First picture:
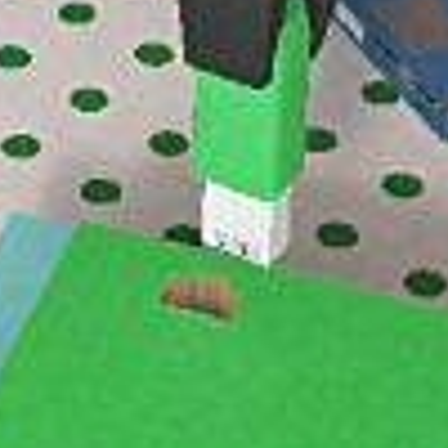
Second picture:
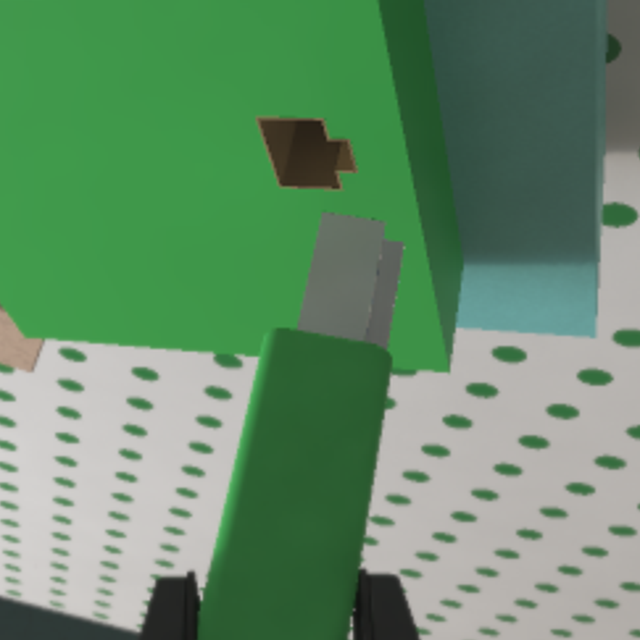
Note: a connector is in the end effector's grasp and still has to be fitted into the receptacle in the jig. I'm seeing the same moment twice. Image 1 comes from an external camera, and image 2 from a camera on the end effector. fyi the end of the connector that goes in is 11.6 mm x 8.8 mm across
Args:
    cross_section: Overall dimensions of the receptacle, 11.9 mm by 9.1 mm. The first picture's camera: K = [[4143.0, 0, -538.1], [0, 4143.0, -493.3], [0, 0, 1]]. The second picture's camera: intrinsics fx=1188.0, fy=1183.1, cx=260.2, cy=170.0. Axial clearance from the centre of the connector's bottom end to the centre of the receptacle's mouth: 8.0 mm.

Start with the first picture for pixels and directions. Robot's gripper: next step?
Turn the connector 11° counterclockwise, as seen from its back end. Move the connector 7 mm left and 4 mm closer to the camera. Then push it straight in.
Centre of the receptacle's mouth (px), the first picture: (200, 297)
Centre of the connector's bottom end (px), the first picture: (245, 244)
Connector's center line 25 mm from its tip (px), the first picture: (250, 120)
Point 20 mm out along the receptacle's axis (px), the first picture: (203, 200)
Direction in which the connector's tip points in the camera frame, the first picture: [0.06, 0.87, 0.49]
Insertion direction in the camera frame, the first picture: [0.06, 0.87, 0.49]
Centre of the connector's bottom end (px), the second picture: (351, 245)
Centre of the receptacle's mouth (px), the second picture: (300, 154)
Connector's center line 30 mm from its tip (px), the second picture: (299, 512)
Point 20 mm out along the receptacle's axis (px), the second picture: (262, 311)
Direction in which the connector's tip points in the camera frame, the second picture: [0.21, -0.79, 0.58]
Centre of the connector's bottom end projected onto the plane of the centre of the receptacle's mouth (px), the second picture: (363, 186)
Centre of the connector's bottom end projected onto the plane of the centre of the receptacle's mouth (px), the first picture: (244, 282)
